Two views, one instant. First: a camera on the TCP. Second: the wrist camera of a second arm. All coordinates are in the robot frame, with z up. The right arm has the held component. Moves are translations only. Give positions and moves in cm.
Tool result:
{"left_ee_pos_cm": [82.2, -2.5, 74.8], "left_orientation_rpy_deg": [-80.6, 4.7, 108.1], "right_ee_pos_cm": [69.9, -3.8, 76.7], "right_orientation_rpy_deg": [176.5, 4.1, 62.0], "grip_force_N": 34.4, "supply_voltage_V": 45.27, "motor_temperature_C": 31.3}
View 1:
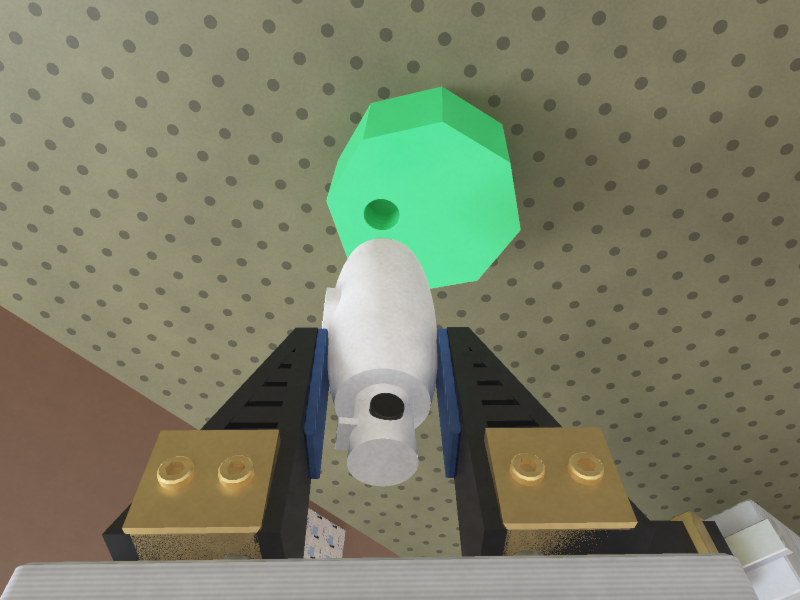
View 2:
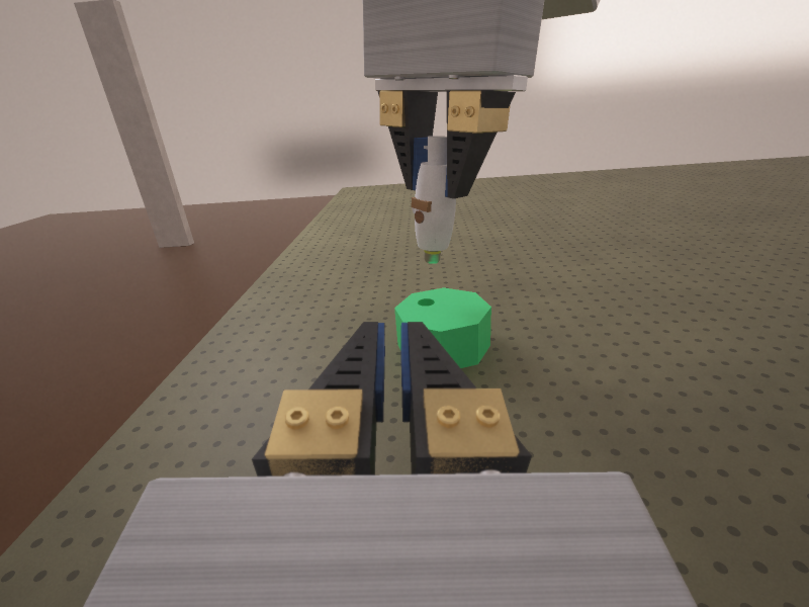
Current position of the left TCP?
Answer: [82.2, -2.5, 74.8]
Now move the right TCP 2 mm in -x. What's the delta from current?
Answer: [-0.2, 0.0, 0.0]
